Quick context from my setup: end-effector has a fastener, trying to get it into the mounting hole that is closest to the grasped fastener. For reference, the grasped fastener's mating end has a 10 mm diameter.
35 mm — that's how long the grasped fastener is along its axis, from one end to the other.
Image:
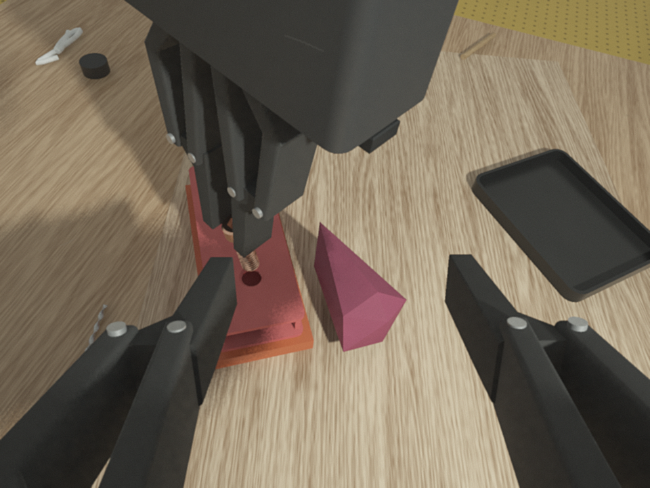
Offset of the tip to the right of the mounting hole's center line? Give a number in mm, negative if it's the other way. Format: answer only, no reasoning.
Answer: 0.2
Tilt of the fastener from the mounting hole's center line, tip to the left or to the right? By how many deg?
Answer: 10° right
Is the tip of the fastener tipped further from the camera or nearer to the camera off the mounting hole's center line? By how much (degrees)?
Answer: 6° nearer
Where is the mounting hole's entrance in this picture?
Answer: x=251, y=276
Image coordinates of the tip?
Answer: x=251, y=265
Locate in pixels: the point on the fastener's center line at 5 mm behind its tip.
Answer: x=249, y=259
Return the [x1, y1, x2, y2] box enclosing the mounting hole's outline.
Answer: [241, 268, 261, 285]
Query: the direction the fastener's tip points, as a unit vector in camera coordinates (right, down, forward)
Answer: [0.11, 0.65, 0.75]
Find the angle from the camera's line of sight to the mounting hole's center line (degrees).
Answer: 33
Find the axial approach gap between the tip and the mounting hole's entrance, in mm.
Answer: 11.7
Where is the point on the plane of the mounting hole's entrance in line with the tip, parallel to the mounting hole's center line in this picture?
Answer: x=251, y=276
